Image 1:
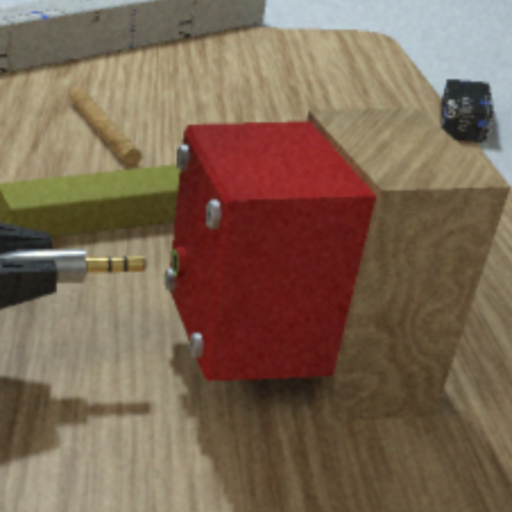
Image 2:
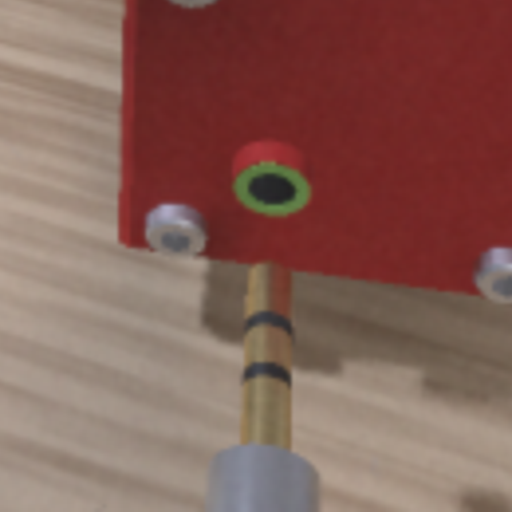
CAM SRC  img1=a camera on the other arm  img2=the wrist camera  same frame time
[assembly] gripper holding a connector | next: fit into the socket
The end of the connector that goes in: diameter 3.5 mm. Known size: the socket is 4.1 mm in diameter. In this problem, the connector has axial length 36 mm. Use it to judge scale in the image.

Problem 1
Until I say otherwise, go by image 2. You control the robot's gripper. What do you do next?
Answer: It's lined up and straight, so push it straight in.
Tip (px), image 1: (145, 263)
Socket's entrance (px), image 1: (175, 262)
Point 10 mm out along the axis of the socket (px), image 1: (131, 264)
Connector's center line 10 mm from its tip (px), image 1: (101, 265)
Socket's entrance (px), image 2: (272, 189)
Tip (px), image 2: (270, 270)
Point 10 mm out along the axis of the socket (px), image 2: (268, 311)
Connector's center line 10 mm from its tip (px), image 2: (266, 411)
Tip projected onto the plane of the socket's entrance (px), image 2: (273, 189)
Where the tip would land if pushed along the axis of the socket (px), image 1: (175, 262)
